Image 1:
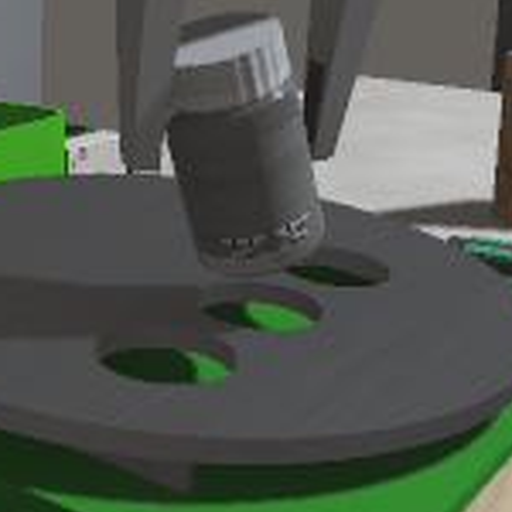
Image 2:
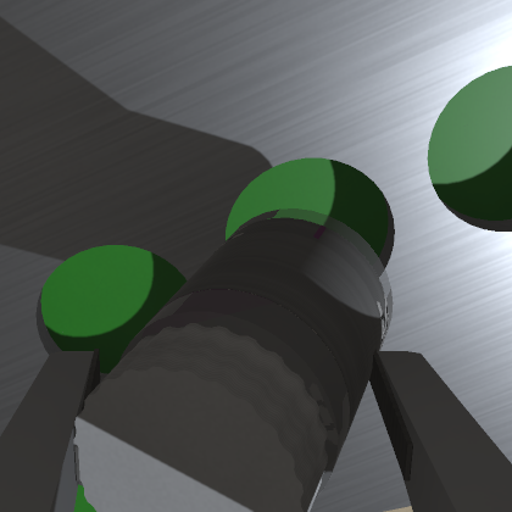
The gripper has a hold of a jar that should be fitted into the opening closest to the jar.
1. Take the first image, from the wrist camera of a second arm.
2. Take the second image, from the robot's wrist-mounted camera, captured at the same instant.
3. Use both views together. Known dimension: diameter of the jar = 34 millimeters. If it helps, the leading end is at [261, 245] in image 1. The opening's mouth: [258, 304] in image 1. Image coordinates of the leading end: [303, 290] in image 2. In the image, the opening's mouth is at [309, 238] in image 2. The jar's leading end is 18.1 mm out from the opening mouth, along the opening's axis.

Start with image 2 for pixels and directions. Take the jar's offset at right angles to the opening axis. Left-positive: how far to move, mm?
-4.0 mm
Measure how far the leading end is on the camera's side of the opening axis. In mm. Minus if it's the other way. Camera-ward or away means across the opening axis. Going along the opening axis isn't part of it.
-1.7
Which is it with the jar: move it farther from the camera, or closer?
Move it closer to the camera, 1.7 mm.
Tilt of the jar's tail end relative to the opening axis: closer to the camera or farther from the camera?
closer
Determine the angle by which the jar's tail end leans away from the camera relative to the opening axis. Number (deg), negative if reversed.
-7.1
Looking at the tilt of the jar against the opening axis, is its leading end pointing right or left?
right
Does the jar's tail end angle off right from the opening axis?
no
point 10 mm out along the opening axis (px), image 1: [262, 269]
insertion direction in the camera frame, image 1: [-0.17, 0.91, 0.39]
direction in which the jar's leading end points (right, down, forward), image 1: [0.12, 0.78, 0.61]
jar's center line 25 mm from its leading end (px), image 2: [262, 353]
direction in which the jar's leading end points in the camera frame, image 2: [0.37, -0.30, 0.88]
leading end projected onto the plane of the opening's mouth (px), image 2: [293, 251]
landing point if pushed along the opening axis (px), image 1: [254, 309]
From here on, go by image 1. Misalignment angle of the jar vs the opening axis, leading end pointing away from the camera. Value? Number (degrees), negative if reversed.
13.4
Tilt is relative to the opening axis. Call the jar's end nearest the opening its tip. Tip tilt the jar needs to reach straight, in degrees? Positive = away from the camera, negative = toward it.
-13.4°
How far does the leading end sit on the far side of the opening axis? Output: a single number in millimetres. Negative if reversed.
-4.3
